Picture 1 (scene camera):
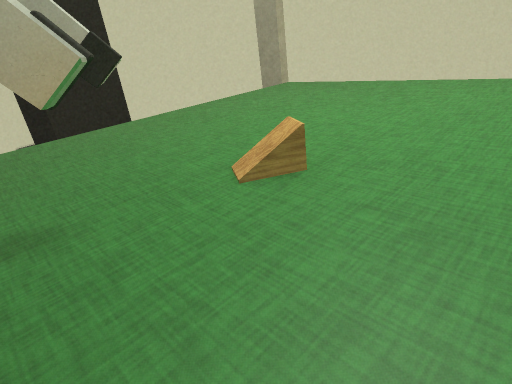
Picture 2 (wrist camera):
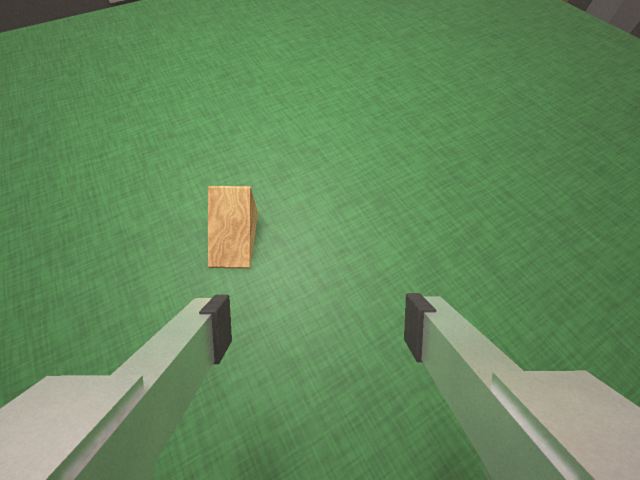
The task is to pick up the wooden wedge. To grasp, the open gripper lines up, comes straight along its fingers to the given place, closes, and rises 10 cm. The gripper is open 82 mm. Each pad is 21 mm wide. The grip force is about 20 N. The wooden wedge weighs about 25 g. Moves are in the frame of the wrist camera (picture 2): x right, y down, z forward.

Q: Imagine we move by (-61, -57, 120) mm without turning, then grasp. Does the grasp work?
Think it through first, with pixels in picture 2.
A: Open fingertips: (200, 216) and (296, 215)
Their height above the table: 18 mm
Way in: clear.
The fingers overlap it by 11 mm from their tips.
Width at the pads: 34 mm
Once gripped, the pads press on it head-on.
Weight: about 25 g
Center of mass: (232, 223)
The pads can hold that.
Answer: Yes
